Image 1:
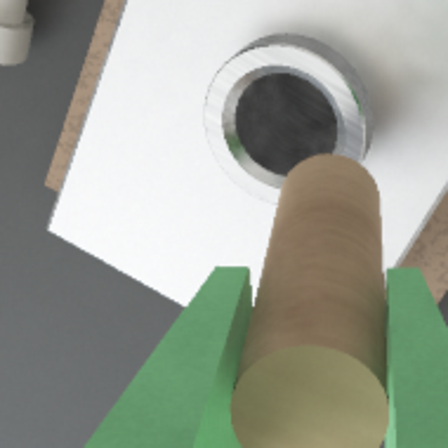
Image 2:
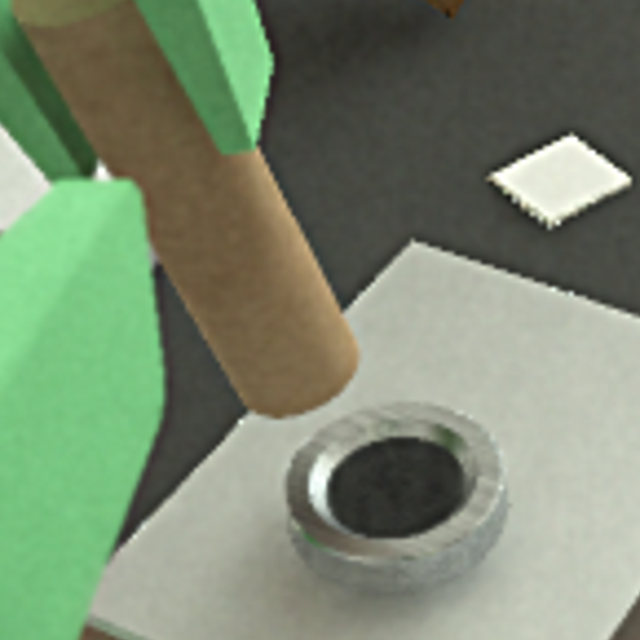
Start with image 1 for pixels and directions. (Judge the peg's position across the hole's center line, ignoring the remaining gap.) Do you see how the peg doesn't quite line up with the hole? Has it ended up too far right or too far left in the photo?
It's ended up too far right.
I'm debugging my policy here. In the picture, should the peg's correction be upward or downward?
Upward
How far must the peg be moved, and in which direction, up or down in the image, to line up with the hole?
7.2 mm up
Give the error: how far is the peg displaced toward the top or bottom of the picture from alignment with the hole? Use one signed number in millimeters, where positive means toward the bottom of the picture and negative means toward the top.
+7.2 mm
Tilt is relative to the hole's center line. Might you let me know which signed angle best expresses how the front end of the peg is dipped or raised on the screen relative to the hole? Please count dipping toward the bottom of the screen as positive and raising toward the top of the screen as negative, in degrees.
+3°
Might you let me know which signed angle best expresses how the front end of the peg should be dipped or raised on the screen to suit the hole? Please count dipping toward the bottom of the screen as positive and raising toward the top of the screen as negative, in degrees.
-3°
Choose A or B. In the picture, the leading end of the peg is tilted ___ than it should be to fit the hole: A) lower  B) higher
A
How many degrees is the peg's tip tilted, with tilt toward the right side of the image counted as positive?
-12°
